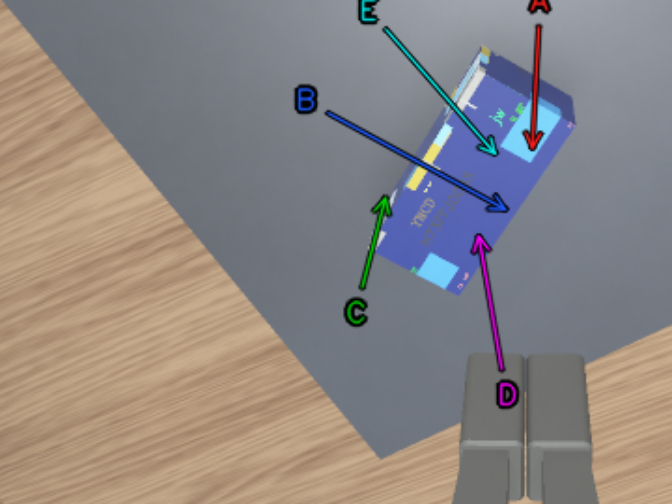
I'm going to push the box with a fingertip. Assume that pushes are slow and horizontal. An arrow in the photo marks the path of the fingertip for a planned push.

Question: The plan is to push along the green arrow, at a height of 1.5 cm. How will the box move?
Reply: It slides, and turns clockwise by about 15° (seen from above).
